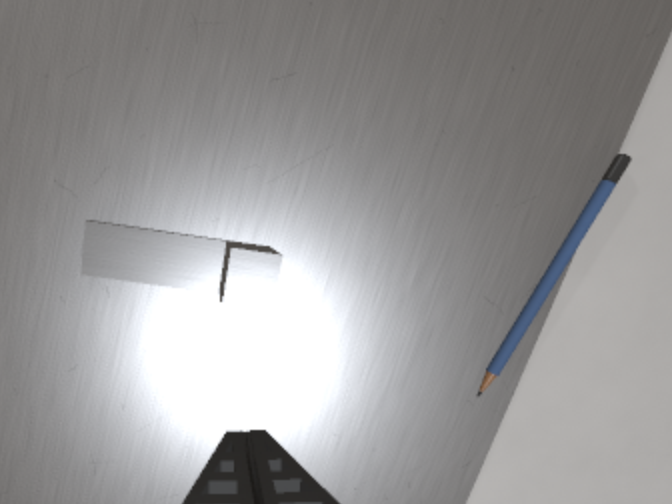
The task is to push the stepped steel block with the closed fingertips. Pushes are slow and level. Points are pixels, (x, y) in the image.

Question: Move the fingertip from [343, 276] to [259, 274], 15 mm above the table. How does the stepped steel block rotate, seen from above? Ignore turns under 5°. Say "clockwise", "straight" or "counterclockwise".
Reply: straight
